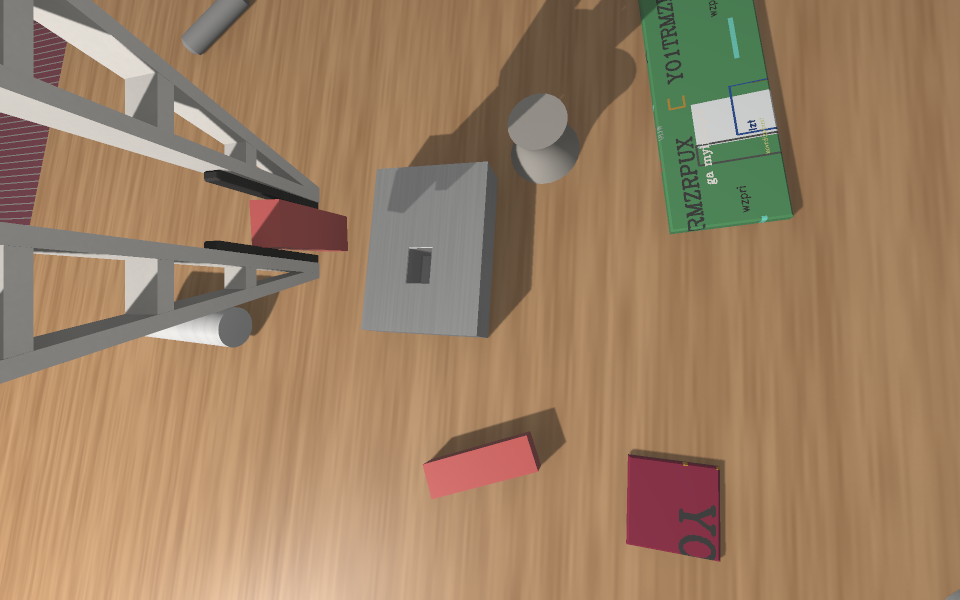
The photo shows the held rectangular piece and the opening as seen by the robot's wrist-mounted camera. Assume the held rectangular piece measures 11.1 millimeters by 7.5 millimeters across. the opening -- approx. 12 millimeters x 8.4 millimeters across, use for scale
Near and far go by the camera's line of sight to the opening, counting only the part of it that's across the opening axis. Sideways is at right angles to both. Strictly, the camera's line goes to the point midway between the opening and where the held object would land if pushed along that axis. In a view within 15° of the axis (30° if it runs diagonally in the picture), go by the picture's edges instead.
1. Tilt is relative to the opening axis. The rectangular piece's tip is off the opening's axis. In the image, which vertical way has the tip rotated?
Up
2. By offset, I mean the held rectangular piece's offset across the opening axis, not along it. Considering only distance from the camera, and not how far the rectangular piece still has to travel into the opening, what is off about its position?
It is too far from the camera
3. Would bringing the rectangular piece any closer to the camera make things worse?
No
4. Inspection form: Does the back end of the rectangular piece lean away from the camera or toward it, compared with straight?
The back end leans 14° toward the camera.
